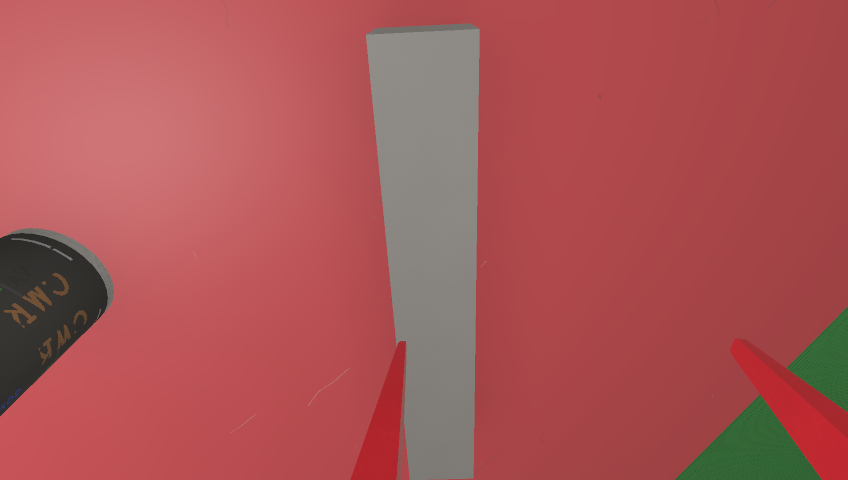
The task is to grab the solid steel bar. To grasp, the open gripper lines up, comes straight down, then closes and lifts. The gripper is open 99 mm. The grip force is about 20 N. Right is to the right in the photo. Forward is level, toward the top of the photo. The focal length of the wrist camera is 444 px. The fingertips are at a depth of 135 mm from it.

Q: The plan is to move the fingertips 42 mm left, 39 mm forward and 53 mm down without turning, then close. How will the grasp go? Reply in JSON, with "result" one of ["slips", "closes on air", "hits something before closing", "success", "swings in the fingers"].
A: {"result": "swings in the fingers"}

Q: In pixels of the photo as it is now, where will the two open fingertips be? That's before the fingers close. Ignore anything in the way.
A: (295, 166) and (565, 163)

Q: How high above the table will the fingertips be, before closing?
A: 21 mm

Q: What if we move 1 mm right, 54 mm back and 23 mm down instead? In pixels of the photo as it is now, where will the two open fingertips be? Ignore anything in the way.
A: (412, 407) and (655, 405)
